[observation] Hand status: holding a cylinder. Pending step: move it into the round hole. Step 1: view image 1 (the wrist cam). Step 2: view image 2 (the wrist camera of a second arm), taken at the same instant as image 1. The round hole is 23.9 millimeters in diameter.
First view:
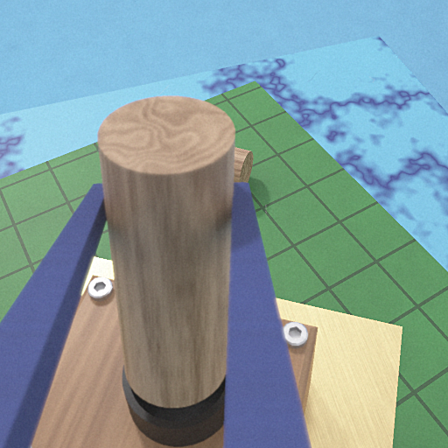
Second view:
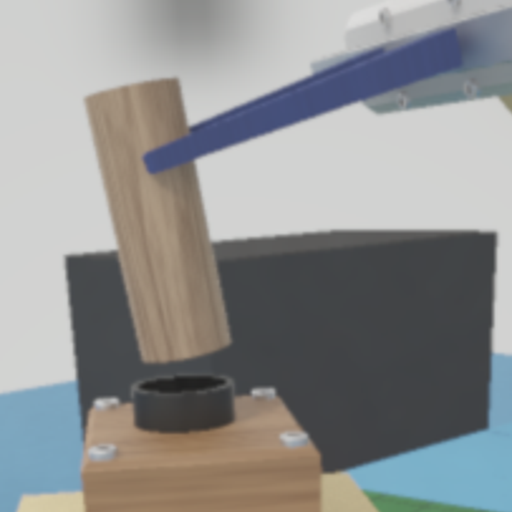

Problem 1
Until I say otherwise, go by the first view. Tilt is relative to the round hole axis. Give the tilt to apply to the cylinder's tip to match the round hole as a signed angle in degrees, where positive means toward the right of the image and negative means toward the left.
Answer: +4°
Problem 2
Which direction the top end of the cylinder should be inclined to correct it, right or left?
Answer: It should be inclined to the left.
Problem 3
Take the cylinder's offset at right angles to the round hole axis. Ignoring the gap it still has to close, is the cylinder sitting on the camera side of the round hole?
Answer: Yes
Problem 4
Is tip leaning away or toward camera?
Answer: toward
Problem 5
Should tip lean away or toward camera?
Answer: away
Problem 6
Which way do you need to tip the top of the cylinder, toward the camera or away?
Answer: toward
